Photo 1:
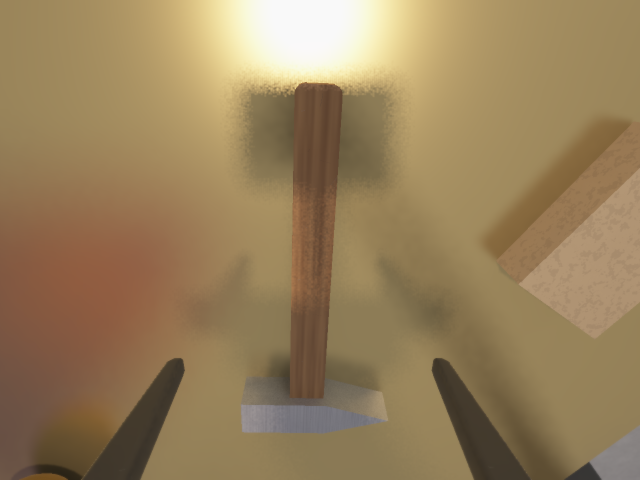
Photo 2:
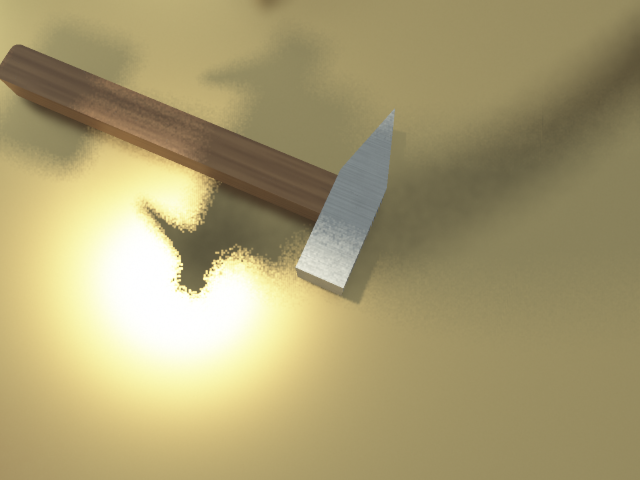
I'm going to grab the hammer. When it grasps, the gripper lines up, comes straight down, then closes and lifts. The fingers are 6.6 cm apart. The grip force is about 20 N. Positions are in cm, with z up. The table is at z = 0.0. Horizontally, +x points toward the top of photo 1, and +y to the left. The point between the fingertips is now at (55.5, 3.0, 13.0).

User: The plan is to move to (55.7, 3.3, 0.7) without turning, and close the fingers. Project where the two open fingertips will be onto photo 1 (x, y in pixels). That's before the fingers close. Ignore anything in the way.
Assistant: (245, 205) and (364, 206)

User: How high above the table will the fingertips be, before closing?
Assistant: 0.7 cm

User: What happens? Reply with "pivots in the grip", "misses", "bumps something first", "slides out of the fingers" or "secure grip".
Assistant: pivots in the grip

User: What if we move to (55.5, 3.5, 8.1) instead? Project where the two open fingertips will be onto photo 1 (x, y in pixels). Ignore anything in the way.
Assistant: (208, 274) and (381, 275)

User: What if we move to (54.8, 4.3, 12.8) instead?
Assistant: (140, 378) and (378, 377)

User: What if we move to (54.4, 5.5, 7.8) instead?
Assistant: (161, 295) and (328, 295)

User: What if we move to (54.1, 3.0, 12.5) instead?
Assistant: (193, 390) and (420, 389)

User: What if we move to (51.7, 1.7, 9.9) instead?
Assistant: (256, 385) and (430, 384)

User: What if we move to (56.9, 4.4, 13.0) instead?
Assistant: (117, 320) and (383, 320)
